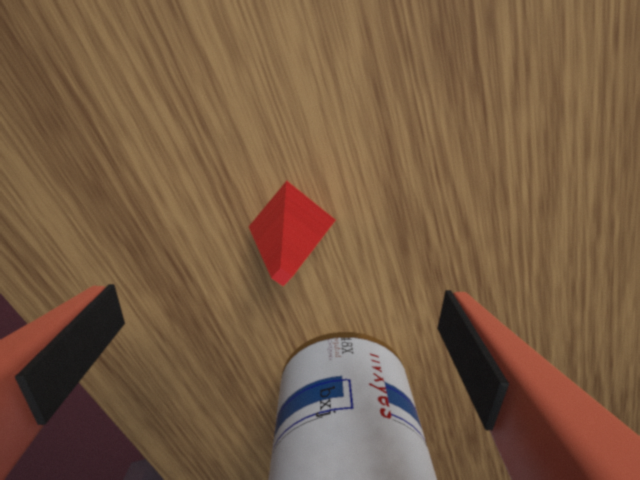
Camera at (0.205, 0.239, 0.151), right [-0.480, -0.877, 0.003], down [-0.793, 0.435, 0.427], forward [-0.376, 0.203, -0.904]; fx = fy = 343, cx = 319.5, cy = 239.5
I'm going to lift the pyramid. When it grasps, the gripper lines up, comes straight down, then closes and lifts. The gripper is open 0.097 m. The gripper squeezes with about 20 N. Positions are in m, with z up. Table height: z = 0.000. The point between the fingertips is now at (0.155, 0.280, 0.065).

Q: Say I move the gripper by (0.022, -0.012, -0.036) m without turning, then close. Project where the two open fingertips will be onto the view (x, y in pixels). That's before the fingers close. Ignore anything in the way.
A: (153, 189) and (418, 194)

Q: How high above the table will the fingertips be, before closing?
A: 0.030 m

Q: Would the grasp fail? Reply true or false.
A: true

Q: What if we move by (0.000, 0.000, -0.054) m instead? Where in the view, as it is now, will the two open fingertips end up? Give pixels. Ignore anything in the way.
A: (184, 231) and (401, 235)
